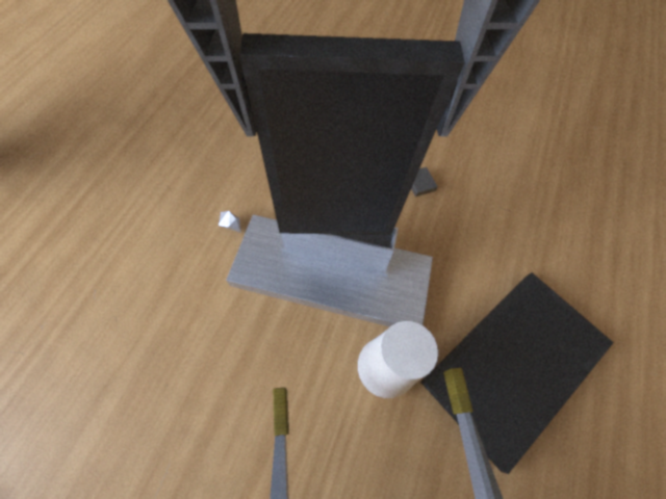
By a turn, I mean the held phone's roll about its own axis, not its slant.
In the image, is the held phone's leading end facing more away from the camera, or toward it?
Away
